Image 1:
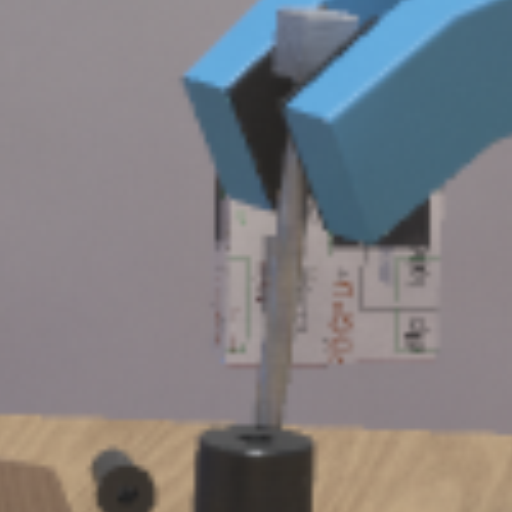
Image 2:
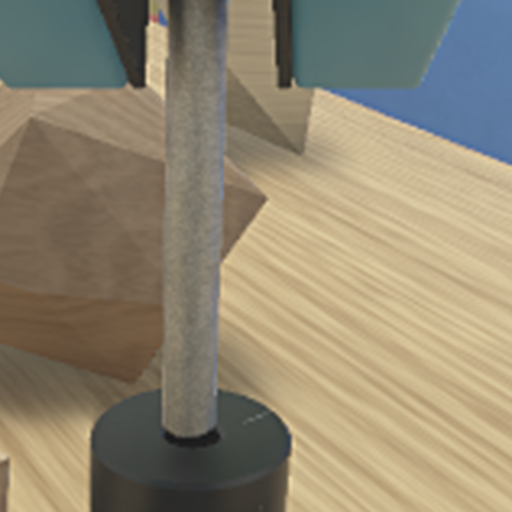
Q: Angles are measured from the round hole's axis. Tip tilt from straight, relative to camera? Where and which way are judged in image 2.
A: 3.7° away from the camera.
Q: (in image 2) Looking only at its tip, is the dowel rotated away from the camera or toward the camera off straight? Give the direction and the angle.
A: Away from the camera, 3.7°
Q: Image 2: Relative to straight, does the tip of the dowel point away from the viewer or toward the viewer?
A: away
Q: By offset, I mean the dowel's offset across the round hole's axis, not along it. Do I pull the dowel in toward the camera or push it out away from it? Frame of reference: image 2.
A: Push it out away from the camera, 2 mm.
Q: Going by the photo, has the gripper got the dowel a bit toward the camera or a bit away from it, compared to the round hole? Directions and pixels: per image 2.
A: A bit toward the camera, 2 mm.
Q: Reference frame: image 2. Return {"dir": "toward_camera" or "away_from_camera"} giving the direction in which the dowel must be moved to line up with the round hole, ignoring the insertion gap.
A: {"dir": "away_from_camera"}
